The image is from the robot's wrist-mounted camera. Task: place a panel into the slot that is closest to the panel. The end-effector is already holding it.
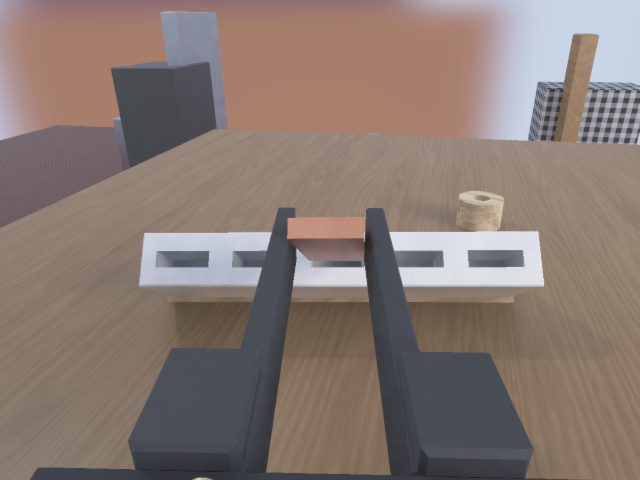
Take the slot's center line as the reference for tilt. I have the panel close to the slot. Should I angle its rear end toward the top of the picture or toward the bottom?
Top
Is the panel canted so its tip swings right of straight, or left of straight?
Right
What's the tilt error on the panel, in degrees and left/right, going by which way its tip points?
3° right
